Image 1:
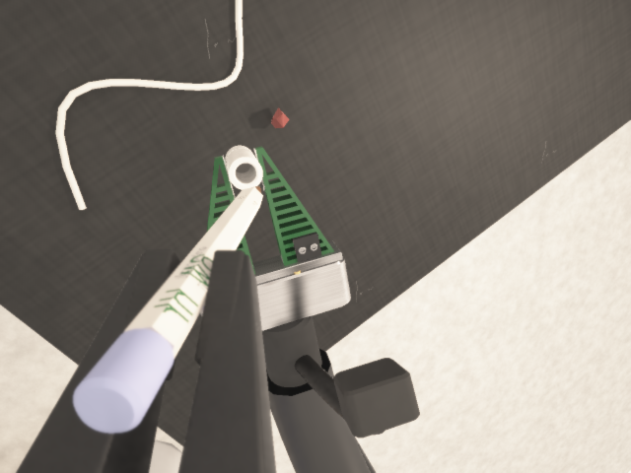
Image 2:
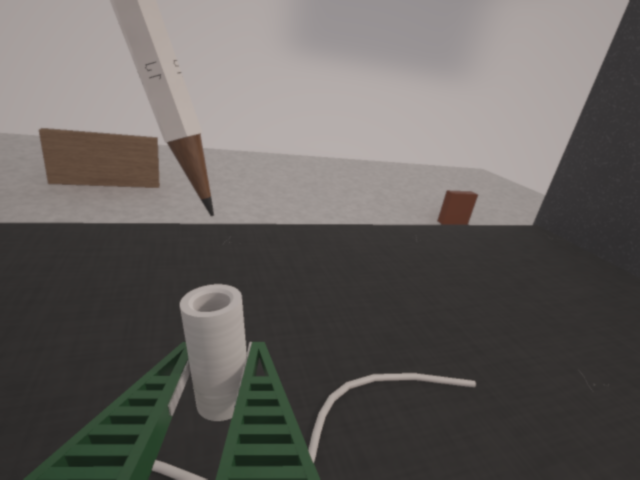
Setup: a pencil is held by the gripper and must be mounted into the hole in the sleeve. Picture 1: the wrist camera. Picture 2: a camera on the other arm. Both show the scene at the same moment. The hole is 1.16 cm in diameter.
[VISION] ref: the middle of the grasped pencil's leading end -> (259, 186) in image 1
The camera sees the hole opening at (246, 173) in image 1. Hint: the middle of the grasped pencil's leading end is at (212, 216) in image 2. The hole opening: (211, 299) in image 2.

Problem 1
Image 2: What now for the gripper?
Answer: Tilt the pencil's back end 13° to the right and 9° toward the viewer, pivoting on its leading end. Move the pencil 3.1 mm to the left and 2.1 mm away from the viewer. Then slide it straight in.
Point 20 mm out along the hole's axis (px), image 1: (249, 182)
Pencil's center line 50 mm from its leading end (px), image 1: (238, 217)
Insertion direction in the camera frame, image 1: [-0.25, -0.35, 0.90]
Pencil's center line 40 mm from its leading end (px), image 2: (155, 62)
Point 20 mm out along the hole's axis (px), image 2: (204, 240)
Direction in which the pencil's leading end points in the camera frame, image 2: [0.25, 0.91, 0.32]
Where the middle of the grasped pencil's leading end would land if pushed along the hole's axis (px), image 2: (222, 301)
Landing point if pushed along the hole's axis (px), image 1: (252, 174)
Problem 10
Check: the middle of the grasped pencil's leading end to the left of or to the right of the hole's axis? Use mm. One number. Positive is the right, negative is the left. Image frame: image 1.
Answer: 3.7
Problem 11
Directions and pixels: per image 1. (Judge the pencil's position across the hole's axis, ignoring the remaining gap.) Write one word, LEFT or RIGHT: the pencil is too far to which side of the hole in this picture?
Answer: RIGHT
